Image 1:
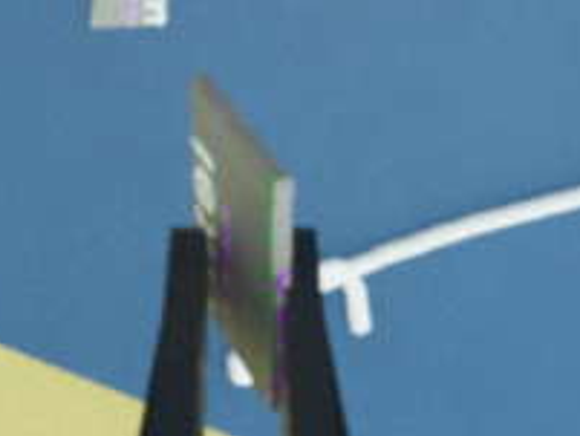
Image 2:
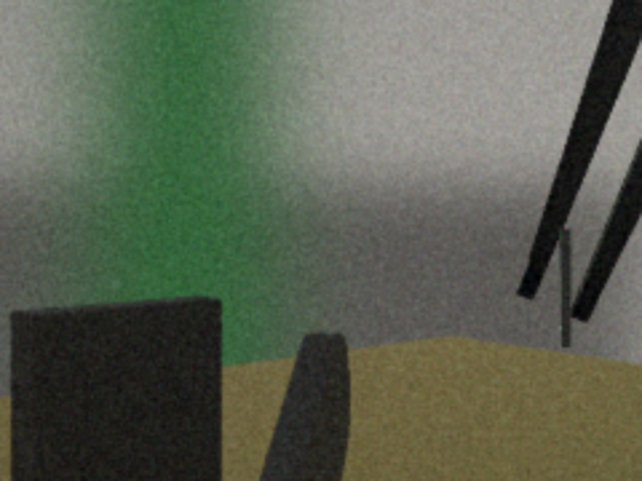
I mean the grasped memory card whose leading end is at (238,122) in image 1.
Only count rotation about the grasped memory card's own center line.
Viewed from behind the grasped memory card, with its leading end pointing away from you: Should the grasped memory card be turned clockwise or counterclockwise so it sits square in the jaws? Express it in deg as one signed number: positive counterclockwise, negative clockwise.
23
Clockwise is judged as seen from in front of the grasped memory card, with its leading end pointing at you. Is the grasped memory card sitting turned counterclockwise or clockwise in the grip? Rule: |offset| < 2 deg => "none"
counterclockwise
